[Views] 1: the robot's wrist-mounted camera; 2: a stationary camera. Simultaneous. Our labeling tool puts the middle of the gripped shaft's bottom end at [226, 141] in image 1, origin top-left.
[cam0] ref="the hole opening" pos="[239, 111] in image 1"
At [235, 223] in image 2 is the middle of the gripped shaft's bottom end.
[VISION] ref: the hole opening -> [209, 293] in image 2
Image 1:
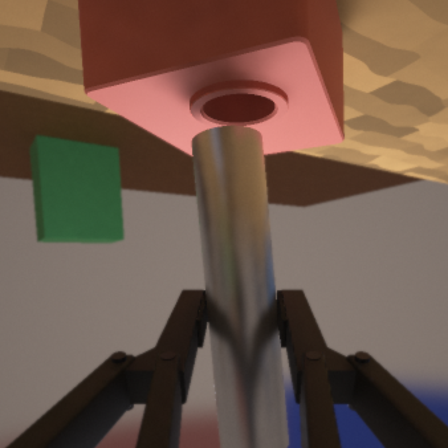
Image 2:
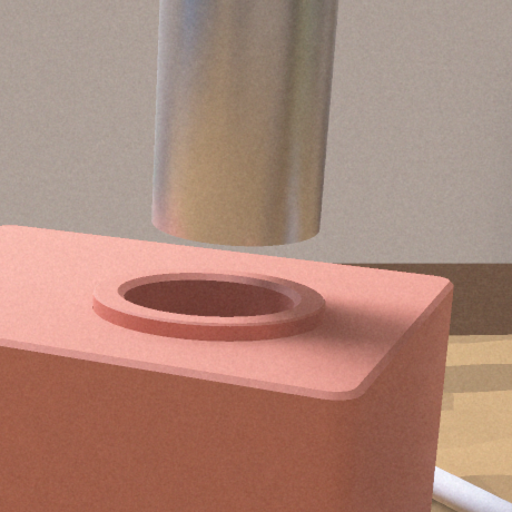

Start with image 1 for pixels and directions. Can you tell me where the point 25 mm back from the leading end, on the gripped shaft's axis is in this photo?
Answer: [232, 200]
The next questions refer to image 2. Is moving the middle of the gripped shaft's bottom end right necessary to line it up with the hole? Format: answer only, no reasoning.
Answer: no
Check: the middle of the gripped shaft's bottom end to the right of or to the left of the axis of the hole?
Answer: right
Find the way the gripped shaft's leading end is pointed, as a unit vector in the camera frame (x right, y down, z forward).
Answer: [-0.04, 0.95, 0.31]
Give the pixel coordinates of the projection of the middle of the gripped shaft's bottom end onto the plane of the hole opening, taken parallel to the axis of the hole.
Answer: [231, 289]
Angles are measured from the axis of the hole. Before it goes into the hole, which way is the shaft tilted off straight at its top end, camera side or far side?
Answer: Camera side
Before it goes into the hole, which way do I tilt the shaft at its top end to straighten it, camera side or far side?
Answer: Far side
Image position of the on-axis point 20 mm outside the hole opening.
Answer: [214, 182]
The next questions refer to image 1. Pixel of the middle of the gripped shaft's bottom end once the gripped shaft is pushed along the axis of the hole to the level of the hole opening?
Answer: [225, 111]
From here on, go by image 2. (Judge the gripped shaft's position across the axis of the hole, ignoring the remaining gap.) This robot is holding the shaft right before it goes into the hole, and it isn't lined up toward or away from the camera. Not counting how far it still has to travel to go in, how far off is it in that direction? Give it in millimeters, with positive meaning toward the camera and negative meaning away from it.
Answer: -4.1 mm
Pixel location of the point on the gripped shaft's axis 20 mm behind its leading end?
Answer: [242, 112]
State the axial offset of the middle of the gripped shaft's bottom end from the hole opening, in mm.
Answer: 12.1
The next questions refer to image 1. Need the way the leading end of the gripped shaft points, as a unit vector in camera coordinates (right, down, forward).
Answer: [-0.09, -1.00, -0.04]
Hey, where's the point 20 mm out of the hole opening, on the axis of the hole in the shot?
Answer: [241, 159]
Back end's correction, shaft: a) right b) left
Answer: b
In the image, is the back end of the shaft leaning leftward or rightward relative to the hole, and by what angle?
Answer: Rightward, 3°
